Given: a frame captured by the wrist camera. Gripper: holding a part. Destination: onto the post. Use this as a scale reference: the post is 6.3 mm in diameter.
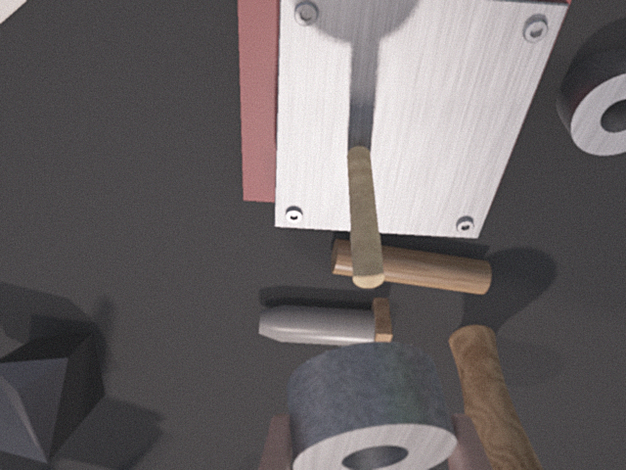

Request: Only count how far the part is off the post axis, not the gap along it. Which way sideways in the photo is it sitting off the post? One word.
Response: left

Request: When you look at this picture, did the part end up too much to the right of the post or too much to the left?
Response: left

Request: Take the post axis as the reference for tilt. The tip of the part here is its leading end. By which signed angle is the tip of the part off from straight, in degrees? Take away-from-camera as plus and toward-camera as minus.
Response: -5°

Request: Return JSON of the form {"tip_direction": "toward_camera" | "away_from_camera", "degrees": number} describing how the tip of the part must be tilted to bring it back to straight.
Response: {"tip_direction": "away_from_camera", "degrees": 5}

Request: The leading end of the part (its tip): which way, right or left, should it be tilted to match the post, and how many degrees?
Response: Right, 7°

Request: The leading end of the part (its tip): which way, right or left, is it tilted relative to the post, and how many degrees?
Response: Left, 7°

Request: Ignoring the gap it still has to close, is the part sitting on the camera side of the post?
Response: No

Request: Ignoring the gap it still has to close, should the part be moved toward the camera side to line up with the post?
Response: Yes

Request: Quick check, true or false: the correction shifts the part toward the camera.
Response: True
